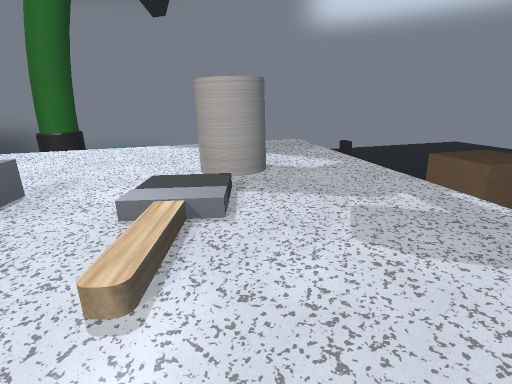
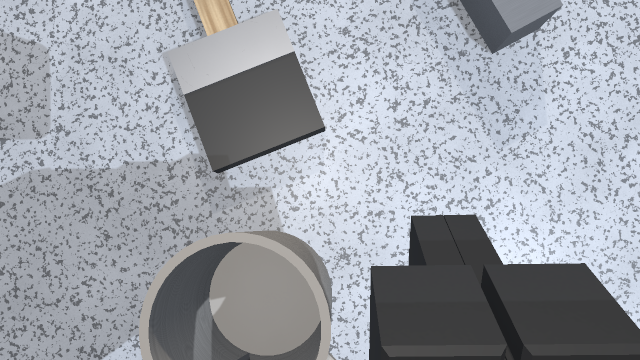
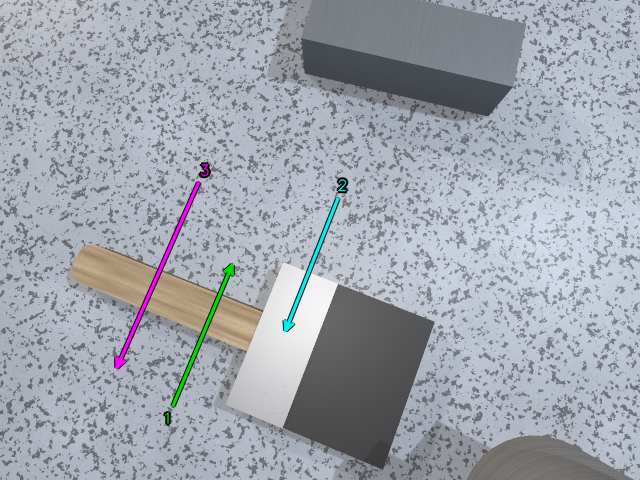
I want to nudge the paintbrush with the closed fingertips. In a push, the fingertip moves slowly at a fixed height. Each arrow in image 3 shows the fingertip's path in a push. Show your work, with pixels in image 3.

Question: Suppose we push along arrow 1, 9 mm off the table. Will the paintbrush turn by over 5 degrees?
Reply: Center of mass: (278, 339)
Path: (173, 405) to (231, 265)
Looking along the push, its line passes 32 mm left of the center of mass.
Pushing on the left turns it clockwise.
Answer: Yes
